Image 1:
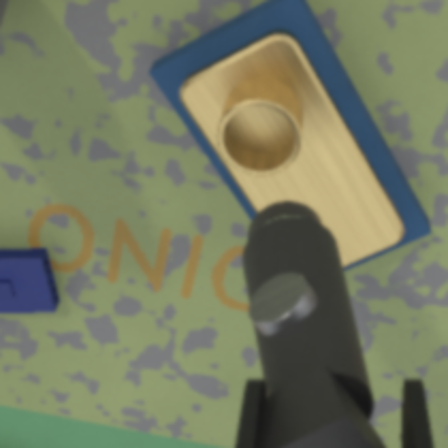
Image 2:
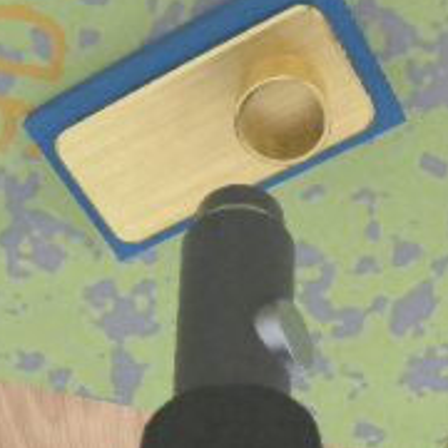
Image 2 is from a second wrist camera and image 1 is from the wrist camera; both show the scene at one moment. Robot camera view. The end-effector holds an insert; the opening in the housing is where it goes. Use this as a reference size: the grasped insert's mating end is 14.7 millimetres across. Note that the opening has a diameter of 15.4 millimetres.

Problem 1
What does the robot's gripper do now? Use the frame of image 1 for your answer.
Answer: Swing the insert's tail end 9.6 degrees left, pivoting on its tip. Shift the insert 8 mm left and 7 mm towards the camera. Then slide it straight in.
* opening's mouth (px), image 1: [259, 139]
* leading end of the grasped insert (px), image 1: [285, 231]
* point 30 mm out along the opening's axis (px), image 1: [246, 213]
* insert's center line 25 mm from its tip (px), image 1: [302, 313]
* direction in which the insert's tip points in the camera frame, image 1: [-0.16, -0.55, 0.82]
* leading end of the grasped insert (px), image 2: [239, 217]
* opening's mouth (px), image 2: [283, 122]
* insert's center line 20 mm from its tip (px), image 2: [235, 302]
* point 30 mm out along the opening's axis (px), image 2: [289, 200]
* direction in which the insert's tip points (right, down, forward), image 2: [0.03, -0.65, 0.76]
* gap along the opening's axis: 24 mm
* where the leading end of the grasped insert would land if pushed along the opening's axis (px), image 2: [240, 155]
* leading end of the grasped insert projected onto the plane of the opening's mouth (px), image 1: [290, 172]
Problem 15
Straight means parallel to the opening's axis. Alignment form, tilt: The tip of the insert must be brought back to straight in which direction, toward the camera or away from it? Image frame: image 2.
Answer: The tip must be brought back 9.4° away from the camera.
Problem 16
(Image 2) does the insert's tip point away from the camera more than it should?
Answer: no
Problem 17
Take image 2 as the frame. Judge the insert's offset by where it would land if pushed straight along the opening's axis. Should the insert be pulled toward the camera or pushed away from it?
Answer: pulled
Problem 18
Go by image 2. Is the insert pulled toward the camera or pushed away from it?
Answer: pushed
